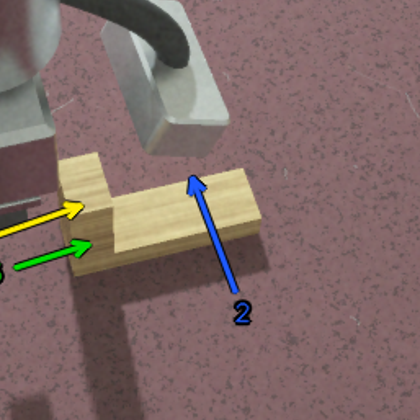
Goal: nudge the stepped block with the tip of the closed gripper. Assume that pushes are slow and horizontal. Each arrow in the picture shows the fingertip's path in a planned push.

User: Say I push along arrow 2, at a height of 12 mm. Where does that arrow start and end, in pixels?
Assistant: From [235, 291] to [192, 178]

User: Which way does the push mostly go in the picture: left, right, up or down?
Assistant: up

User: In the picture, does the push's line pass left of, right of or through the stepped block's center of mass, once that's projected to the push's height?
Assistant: Right of it

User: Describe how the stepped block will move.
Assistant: It slides, and turns counterclockwise by about 45° (seen from above).
